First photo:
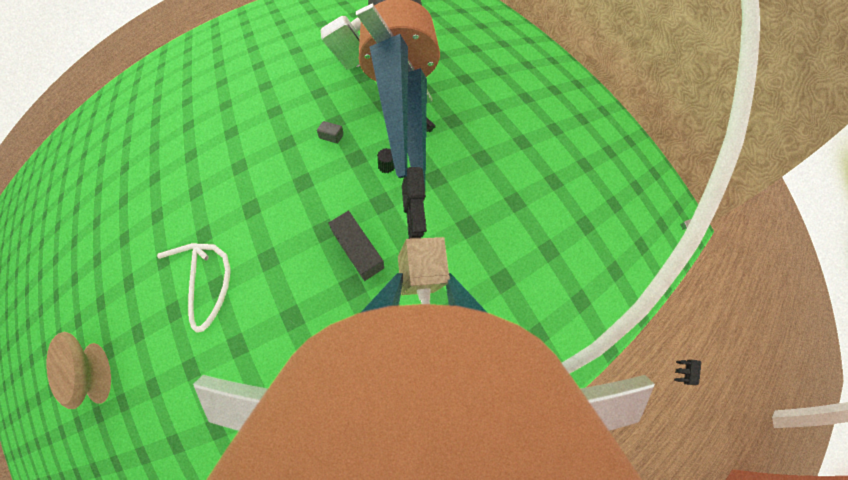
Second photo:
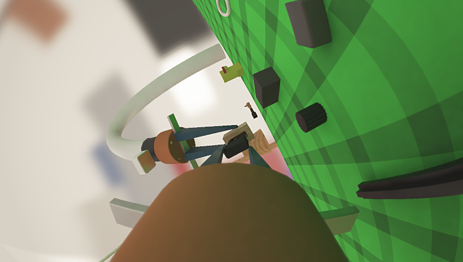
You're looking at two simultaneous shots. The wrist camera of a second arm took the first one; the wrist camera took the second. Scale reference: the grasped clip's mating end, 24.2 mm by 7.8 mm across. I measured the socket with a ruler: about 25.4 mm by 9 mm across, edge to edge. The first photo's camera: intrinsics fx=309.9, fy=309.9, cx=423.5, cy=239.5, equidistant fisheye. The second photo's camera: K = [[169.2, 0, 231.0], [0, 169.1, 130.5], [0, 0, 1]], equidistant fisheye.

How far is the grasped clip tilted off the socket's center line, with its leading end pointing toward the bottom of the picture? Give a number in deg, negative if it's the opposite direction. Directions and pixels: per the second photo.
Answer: -0.6
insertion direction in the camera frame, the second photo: [0.04, -0.20, 0.98]
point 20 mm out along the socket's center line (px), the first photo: (415, 217)
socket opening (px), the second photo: (238, 138)
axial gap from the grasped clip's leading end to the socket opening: 6.4 mm
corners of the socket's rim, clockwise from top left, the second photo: (228, 140), (245, 130), (248, 136), (232, 145)

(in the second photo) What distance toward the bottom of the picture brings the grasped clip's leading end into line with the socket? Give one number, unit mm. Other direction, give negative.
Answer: -0.5
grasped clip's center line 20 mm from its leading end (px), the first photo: (414, 206)
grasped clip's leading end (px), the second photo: (237, 139)
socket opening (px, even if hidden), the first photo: (419, 247)
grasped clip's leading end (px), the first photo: (417, 236)

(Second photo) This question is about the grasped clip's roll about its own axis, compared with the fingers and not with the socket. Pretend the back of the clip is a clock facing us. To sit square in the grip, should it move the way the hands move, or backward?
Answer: It should move the way the hands move, 31.5°.

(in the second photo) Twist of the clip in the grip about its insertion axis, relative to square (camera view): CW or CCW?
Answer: CCW
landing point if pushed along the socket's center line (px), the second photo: (237, 138)
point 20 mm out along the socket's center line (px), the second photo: (238, 142)
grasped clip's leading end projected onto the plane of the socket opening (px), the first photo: (418, 246)
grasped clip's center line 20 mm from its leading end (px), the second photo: (236, 144)
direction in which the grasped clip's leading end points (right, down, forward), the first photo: [0.10, 0.96, -0.27]

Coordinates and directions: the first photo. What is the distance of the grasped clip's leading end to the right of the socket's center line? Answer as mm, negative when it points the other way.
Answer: -0.3
